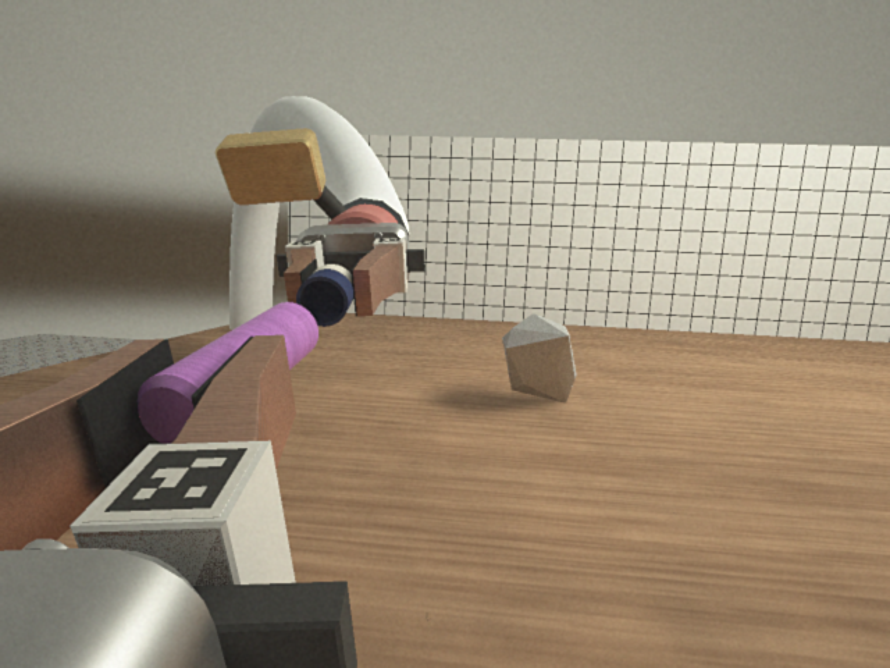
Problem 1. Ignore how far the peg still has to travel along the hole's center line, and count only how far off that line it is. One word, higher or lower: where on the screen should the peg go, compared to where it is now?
lower
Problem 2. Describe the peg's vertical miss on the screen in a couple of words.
Too far up
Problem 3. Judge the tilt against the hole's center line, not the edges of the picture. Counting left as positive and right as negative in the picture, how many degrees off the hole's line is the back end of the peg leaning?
10°
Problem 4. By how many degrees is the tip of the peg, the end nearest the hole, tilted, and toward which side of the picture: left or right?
10° to the right
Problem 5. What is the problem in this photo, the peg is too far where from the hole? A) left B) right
B
